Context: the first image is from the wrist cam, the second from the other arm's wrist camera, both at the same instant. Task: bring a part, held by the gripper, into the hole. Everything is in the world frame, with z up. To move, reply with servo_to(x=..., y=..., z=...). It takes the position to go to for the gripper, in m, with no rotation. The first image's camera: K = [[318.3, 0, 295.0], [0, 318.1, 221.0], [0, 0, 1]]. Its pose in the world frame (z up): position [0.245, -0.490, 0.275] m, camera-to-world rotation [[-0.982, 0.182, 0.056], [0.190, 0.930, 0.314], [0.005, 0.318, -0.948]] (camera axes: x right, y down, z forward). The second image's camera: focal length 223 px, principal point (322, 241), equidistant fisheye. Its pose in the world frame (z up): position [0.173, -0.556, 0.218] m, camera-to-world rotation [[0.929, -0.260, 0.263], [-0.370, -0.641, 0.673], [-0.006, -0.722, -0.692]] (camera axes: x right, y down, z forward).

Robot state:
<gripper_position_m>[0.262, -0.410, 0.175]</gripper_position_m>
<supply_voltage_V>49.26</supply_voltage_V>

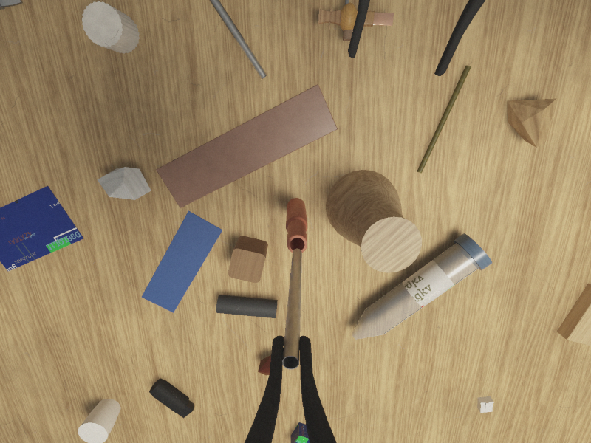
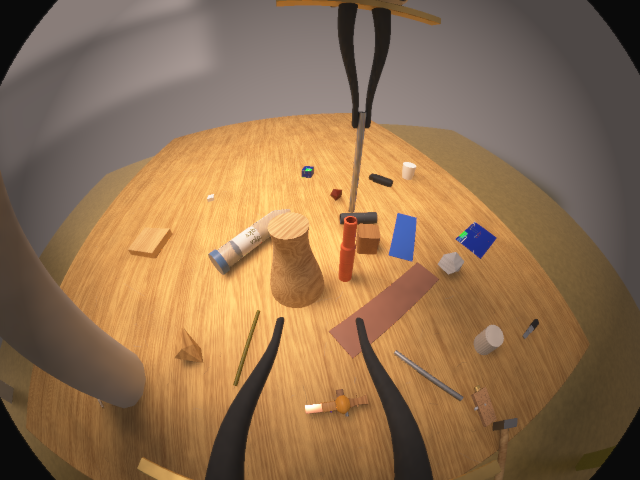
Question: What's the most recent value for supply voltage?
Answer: 49.26 V
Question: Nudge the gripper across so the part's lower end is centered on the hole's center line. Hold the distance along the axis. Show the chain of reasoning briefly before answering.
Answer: Now at [0.262, -0.410, 0.175]
Move by [0.000, -0.001, 0.000]
x: 0.262 + 0.000 = 0.262
y: -0.410 - 0.001 = -0.411
z: 0.175 + 0.000 = 0.175
=> servo_to(x=0.262, y=-0.411, z=0.175)
